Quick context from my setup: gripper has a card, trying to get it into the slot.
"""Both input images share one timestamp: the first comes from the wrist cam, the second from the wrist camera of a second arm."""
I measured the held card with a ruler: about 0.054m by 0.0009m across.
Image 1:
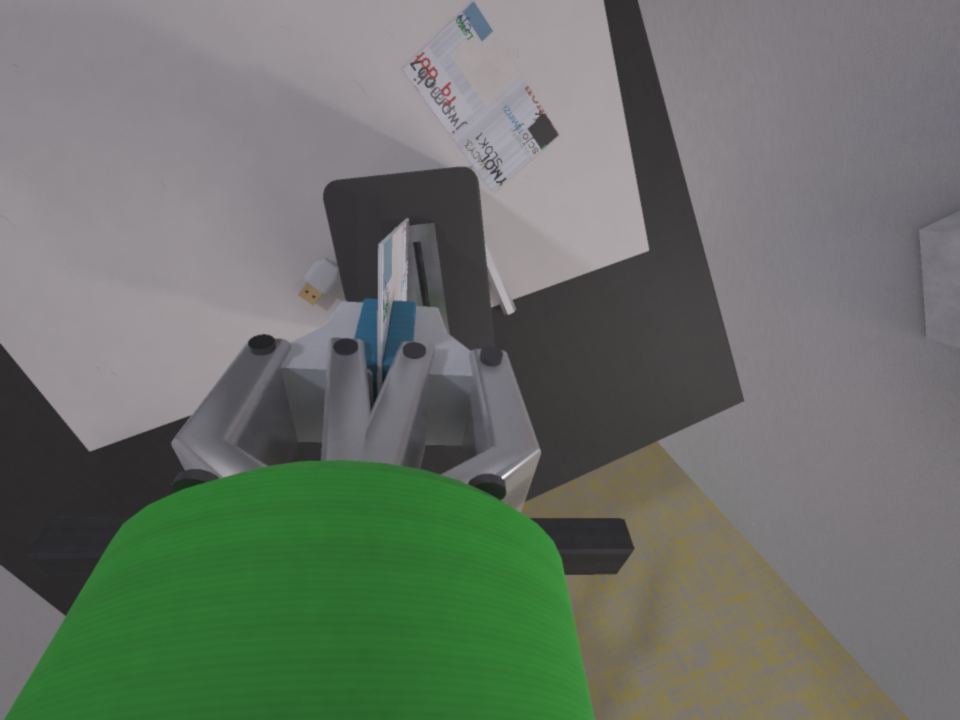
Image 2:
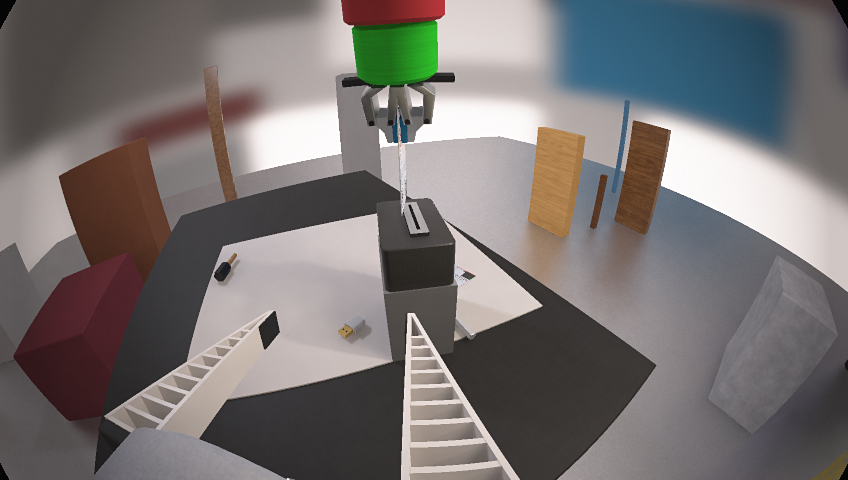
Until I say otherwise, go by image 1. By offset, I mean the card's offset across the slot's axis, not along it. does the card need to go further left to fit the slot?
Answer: no

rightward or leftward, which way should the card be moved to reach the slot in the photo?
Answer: rightward

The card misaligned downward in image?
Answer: No

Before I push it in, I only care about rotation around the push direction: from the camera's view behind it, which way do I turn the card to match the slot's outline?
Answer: Counterclockwise
